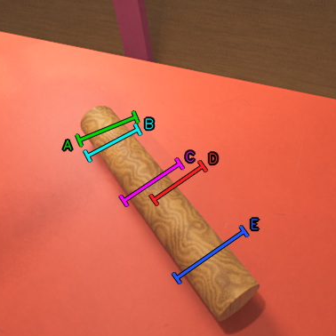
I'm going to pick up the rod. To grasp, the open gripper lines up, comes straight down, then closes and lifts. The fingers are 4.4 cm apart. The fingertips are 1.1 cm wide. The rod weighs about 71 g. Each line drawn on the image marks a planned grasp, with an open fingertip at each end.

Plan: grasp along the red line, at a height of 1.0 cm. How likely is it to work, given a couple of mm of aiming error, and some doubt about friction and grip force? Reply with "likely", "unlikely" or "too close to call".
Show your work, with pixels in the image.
Open fingertips: (153, 199) and (202, 166)
Way in: a finger hits the rod at (153, 188).
Answer: unlikely
